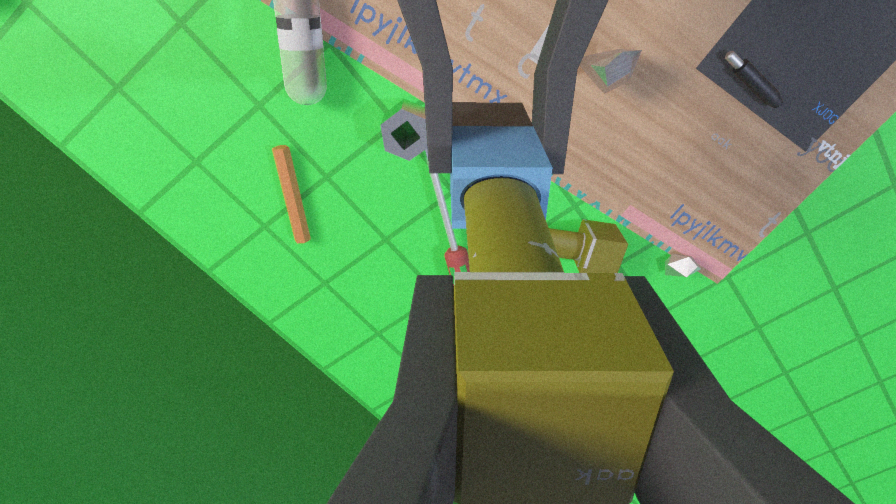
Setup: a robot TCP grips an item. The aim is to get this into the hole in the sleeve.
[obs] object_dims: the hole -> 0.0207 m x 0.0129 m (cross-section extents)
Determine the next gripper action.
It's lined up and straight, so push it straight in.
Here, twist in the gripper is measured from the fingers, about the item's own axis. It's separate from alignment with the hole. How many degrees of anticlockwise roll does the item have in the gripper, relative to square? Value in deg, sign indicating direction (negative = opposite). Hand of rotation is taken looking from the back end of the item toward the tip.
0
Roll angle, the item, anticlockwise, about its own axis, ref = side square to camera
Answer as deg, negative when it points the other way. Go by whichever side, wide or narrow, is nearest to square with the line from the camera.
-15
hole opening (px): (500, 199)
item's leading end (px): (500, 199)
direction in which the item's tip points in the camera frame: [-0.01, -0.52, 0.85]
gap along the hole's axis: 0.0 cm
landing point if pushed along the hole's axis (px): (500, 199)
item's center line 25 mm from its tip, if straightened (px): (510, 245)
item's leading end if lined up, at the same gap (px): (500, 199)
